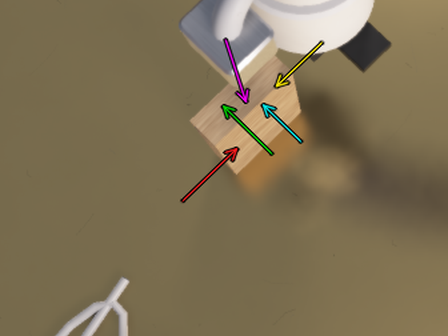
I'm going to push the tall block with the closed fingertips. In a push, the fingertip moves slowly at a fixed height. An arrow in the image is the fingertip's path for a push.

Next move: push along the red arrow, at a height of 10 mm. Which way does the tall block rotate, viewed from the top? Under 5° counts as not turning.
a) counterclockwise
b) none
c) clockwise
b
